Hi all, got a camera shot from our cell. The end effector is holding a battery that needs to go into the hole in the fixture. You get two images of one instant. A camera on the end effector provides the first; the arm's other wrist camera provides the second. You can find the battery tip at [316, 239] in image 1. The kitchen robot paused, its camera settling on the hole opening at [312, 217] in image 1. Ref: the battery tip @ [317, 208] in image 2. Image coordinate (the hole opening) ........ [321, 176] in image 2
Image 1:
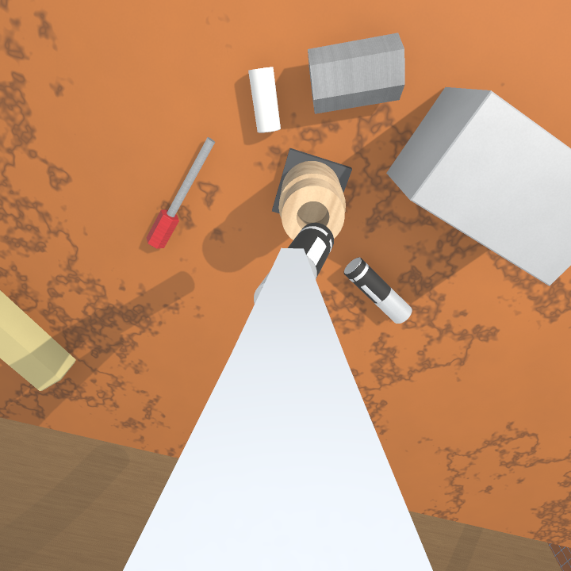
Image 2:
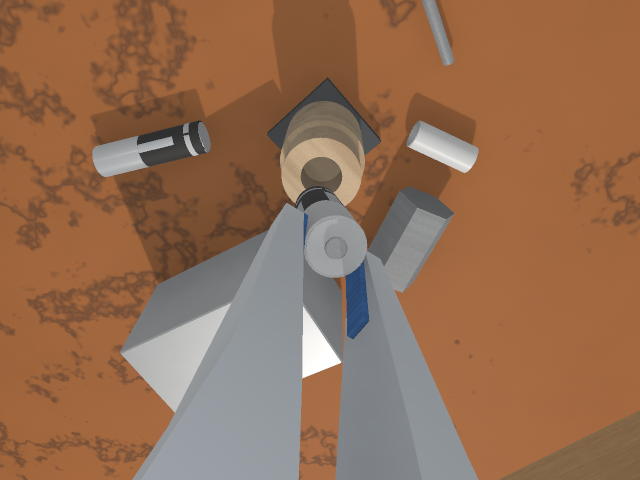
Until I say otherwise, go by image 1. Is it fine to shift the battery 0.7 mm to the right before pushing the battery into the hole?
Not yet. That move goes the wrong way. Swing the battery's back end 16° to the right, pivoting on its tip. Move the battery 0.7 mm to the left. Then slide it straight in.
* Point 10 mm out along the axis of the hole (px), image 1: [313, 224]
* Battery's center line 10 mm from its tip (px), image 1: [310, 249]
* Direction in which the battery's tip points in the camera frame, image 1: [0.30, -0.48, 0.82]
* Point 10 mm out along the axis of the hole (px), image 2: [320, 187]
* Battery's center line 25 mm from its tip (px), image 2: [324, 224]
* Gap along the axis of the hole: 26.6 mm
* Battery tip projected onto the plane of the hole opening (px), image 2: [319, 178]
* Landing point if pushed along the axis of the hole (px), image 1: [314, 218]

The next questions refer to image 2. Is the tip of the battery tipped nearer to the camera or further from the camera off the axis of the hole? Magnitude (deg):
15° further

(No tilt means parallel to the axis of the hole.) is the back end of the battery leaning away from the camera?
no
